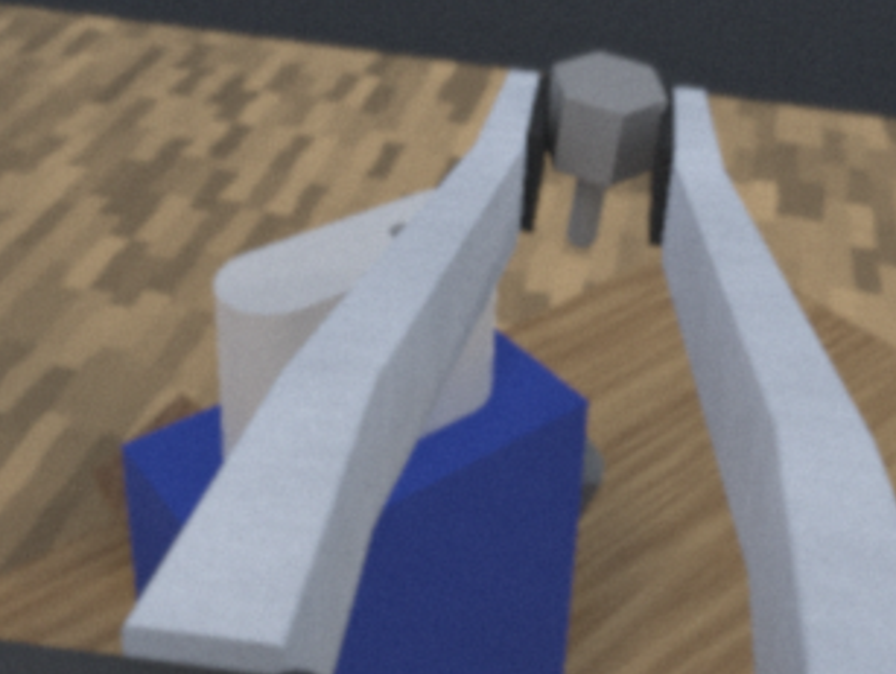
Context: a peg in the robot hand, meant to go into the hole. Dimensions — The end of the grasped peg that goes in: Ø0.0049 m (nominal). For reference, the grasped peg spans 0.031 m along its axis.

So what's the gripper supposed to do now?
Swing the peg's rear end 4° to the left and 5° further from the camera, pivoting on its leading end. Shift the peg 28.2 mm to the left and 5.0 mm further from the camera. Then push it straight in.
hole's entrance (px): (405,231)
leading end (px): (579,245)
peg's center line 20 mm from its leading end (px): (599,140)
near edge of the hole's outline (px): (403,240)
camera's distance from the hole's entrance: 21.3 cm
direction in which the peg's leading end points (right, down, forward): [-0.13, 0.86, 0.49]
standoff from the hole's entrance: 2.1 mm
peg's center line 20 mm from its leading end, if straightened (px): (589,133)
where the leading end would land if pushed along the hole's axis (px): (579,256)
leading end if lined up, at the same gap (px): (405,220)
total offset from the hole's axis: 28.6 mm
